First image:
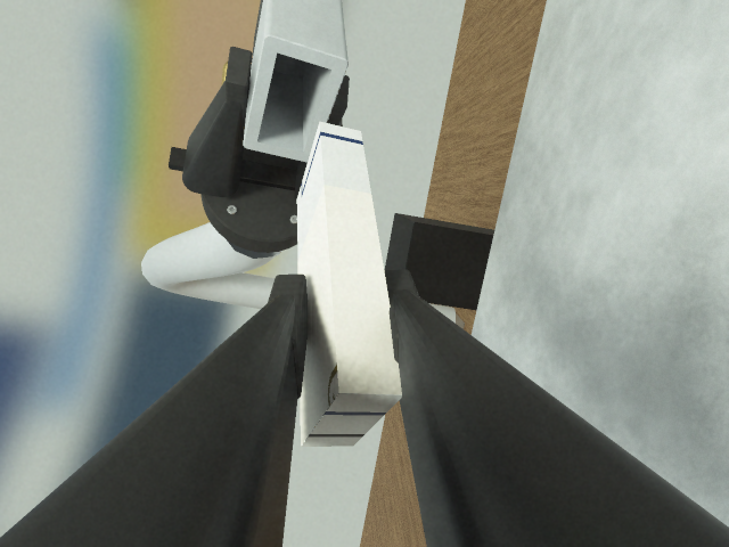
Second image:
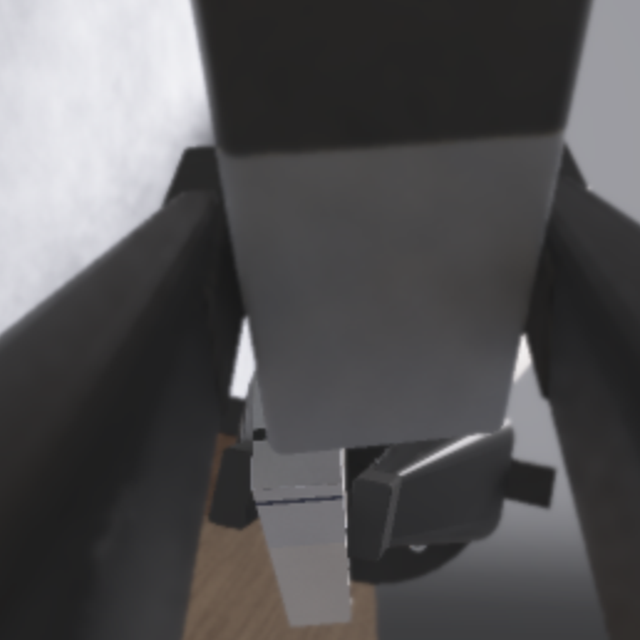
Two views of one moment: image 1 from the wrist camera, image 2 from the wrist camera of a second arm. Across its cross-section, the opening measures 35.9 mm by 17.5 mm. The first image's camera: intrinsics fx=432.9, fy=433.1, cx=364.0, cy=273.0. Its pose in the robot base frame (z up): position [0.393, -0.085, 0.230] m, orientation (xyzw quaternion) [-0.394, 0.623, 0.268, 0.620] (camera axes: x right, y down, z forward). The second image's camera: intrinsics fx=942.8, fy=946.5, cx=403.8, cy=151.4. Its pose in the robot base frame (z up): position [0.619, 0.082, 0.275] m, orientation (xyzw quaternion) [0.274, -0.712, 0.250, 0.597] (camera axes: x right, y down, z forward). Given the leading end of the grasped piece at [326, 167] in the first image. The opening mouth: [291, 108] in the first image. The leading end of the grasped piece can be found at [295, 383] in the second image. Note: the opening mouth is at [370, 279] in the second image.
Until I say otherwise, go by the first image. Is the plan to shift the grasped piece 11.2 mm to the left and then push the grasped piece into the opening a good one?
Not yet. Tilt the grasped piece's tail end 4.3° further from the camera, pivoting on its tip. Then make that move, and slide it straight in.
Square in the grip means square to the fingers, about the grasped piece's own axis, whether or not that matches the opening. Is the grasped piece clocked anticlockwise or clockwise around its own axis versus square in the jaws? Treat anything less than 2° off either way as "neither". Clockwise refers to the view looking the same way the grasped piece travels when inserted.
Clockwise
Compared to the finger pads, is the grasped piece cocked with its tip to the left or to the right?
Left
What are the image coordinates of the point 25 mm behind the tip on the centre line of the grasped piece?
[331, 224]
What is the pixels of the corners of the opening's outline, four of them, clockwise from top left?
[277, 52], [331, 69], [303, 152], [257, 141]
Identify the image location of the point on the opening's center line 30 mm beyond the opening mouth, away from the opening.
[290, 169]
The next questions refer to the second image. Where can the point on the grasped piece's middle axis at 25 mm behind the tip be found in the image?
[304, 447]
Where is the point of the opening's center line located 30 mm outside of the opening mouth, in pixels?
[370, 395]
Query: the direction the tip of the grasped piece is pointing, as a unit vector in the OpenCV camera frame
[0.03, -0.63, -0.78]
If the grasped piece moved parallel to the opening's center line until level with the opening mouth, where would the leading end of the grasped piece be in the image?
[282, 274]
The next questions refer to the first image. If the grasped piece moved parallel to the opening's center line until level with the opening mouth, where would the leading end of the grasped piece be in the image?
[324, 112]
